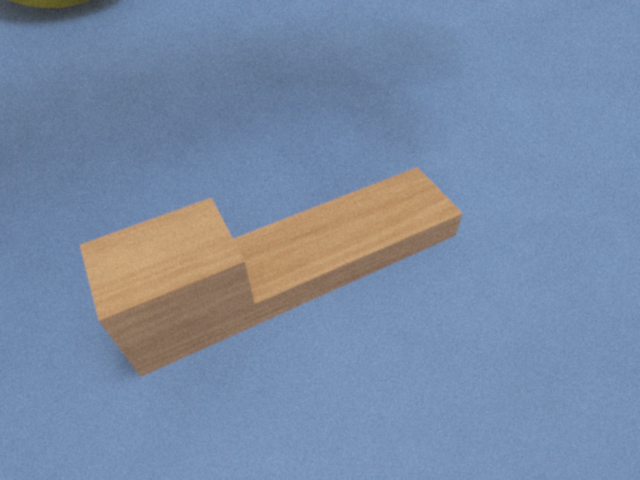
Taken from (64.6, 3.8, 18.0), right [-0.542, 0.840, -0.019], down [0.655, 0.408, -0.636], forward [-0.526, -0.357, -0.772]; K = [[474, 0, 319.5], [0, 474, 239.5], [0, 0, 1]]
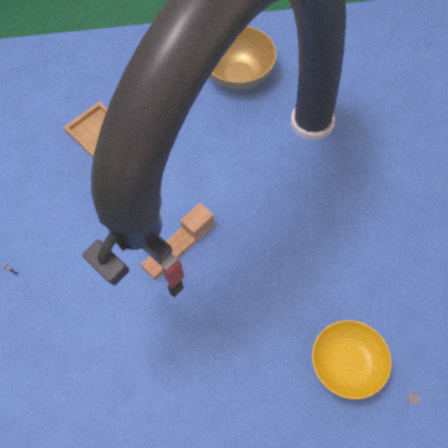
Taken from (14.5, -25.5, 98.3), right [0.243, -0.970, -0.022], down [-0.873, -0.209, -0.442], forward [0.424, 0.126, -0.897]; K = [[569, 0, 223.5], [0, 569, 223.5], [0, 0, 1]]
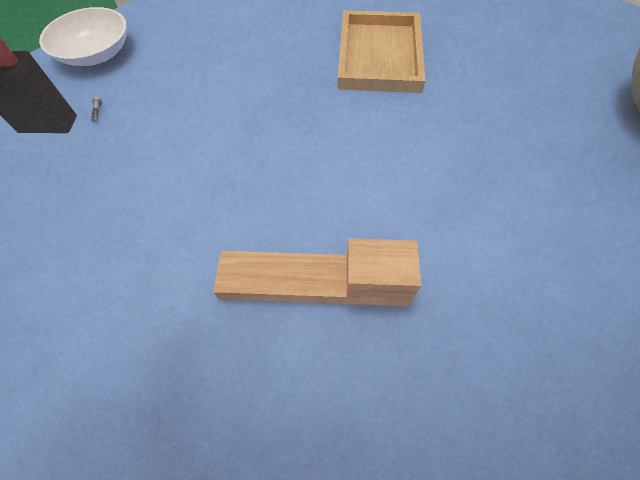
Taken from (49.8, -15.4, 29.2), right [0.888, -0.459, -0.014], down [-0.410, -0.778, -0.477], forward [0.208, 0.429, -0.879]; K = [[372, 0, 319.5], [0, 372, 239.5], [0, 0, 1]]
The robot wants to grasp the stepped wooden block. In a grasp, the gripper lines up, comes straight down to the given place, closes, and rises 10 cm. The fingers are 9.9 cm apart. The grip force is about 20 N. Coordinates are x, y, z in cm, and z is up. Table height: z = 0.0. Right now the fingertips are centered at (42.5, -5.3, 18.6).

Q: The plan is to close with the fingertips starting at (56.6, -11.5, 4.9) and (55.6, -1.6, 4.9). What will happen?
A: The fingers miss it, and close on air.
